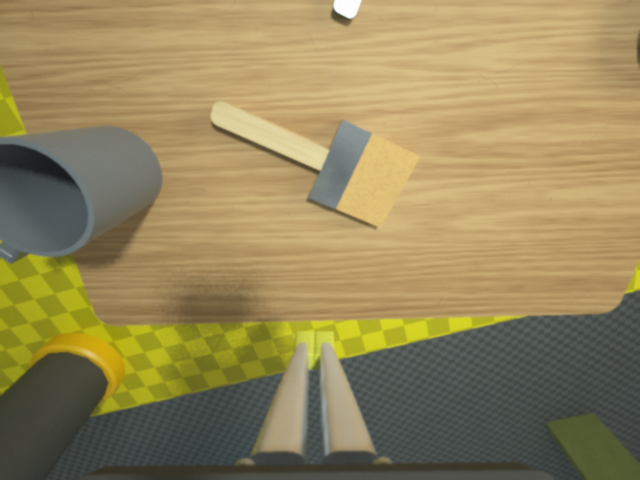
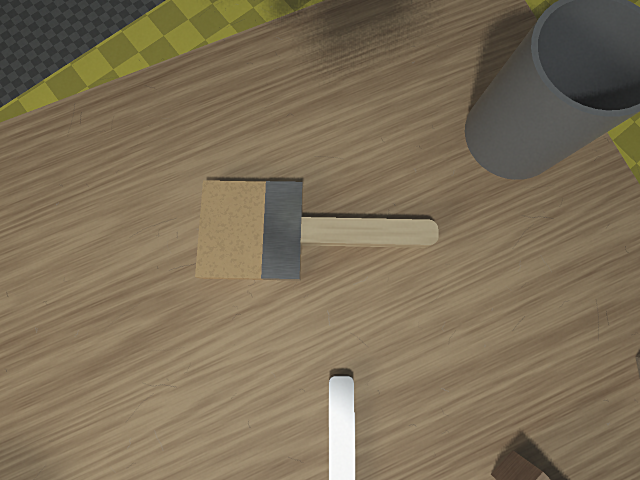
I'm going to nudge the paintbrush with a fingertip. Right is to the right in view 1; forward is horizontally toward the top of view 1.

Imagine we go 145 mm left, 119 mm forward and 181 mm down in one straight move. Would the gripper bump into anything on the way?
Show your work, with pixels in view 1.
Path of the gripper's tip: (314, 338) to (141, 79)
Height above the table: 159 mm to -22 mm
After 186 mm, the body of the gripper hits the mug at (24, 140).
Answer: Yes
